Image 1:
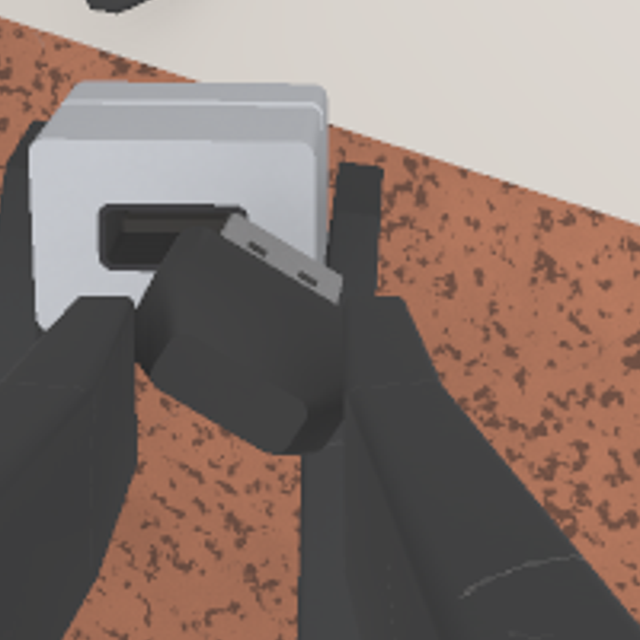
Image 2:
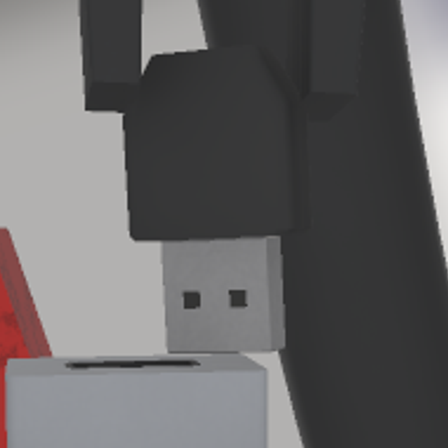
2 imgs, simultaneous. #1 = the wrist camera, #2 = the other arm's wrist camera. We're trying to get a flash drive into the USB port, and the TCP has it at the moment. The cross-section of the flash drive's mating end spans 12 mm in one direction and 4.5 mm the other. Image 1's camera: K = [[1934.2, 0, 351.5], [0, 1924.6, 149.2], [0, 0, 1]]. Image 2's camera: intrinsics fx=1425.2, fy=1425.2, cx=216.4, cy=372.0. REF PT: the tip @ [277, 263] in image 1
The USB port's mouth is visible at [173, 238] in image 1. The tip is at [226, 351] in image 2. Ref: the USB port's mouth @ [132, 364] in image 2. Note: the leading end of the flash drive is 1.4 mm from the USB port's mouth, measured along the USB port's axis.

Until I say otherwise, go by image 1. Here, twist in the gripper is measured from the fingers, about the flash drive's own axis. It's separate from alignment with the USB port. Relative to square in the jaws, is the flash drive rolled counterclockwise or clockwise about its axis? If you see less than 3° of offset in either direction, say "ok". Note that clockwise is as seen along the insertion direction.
Clockwise
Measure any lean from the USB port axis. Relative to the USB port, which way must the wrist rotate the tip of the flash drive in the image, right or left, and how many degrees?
Left, 2 degrees
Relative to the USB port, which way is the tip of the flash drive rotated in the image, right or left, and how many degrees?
Right, 2 degrees
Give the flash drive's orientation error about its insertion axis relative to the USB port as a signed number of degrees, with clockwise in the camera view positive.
31°
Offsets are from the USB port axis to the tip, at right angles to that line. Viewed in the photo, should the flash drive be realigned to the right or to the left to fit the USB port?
Left
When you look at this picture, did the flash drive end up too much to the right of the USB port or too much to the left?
right
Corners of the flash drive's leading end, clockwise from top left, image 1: [234, 210], [345, 277], [320, 315], [210, 249]
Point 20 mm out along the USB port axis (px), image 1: [142, 313]
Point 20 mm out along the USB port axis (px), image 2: [129, 174]
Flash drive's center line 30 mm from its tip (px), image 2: [211, 63]
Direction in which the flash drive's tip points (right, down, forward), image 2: [0.05, 0.99, 0.11]
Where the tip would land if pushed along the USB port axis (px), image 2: [226, 364]
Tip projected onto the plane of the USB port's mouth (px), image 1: [278, 258]
